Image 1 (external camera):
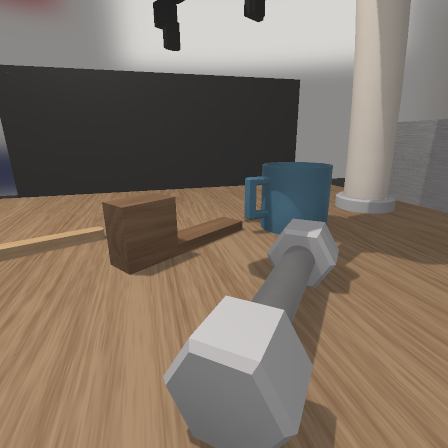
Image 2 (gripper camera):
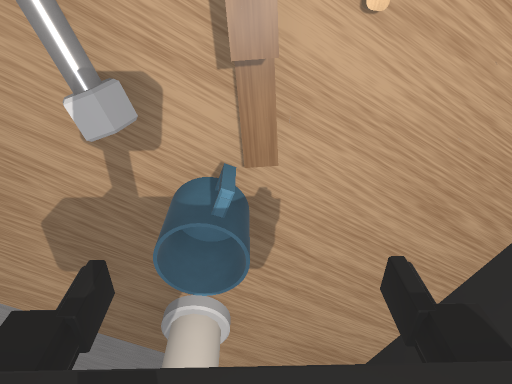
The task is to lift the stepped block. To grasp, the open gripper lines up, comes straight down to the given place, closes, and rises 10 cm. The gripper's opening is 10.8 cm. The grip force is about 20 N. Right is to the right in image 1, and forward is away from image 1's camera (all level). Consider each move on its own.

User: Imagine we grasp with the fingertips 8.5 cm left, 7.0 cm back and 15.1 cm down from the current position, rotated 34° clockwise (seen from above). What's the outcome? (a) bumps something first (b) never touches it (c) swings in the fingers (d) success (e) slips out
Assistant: e

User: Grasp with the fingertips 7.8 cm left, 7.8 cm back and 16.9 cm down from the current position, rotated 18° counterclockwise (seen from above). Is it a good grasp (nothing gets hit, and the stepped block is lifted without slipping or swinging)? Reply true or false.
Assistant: true

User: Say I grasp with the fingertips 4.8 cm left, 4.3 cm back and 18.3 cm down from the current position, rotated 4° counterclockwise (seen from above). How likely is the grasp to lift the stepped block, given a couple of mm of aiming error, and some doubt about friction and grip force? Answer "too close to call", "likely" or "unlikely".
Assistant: likely

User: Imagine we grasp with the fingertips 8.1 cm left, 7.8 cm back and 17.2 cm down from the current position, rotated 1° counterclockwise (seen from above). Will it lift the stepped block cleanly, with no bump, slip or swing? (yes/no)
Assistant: yes

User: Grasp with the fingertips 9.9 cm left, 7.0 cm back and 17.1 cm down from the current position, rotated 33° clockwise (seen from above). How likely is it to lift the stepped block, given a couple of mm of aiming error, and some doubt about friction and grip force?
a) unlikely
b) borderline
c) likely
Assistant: a

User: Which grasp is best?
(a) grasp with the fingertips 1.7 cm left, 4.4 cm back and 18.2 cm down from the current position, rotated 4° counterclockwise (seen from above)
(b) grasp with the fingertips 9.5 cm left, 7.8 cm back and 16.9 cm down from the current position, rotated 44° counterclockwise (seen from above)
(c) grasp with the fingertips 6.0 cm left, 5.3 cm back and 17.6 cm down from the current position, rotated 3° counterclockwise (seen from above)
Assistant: (c)

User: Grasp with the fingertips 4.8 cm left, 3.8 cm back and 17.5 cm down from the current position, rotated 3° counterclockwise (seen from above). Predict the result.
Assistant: It's held firmly, and lifts cleanly.

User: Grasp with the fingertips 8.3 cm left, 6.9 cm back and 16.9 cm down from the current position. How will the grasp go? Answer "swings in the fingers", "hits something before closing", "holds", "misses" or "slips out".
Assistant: holds
